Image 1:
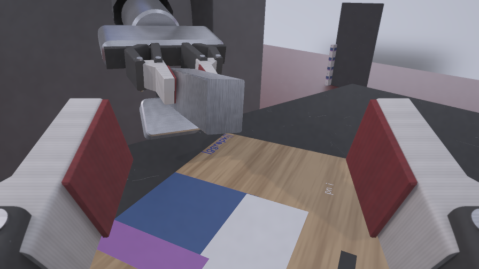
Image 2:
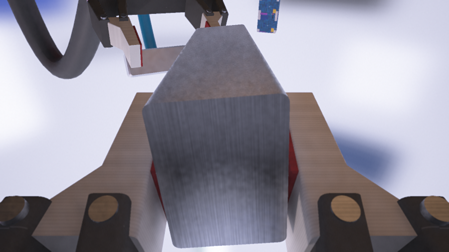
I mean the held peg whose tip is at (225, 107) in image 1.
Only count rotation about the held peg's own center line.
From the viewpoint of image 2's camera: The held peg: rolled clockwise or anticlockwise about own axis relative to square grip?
anticlockwise
